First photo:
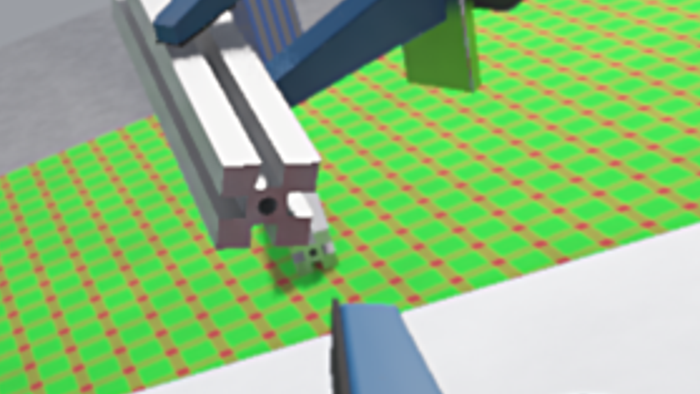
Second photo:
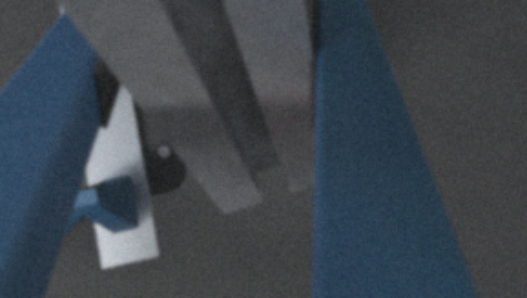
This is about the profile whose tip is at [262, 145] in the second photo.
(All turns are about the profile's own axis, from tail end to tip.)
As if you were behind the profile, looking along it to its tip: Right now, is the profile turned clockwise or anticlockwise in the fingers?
Anticlockwise

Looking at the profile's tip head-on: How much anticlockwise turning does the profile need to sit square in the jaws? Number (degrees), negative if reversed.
+17
